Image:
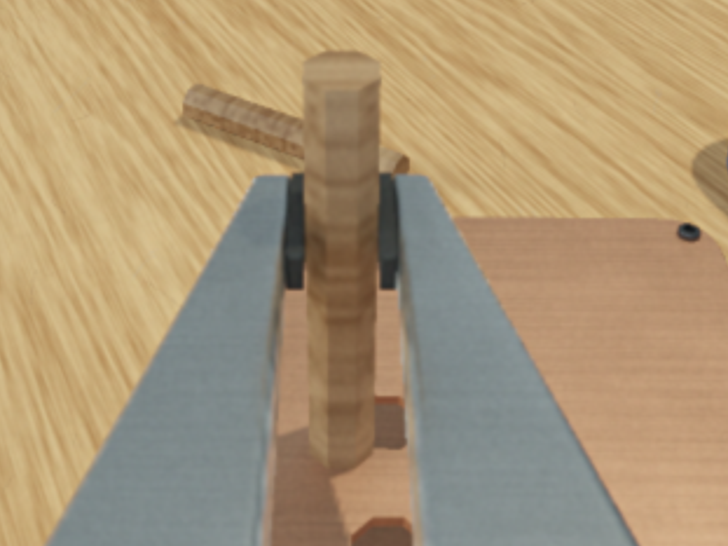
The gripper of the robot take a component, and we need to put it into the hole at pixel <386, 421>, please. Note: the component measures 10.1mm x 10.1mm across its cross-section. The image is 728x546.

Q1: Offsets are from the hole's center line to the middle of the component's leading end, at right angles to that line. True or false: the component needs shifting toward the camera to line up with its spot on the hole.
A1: False
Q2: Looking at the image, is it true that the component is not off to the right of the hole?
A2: Yes
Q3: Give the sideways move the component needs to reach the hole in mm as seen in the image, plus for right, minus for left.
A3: +7.2 mm
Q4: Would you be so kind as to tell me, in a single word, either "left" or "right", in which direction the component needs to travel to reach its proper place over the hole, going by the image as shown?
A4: right
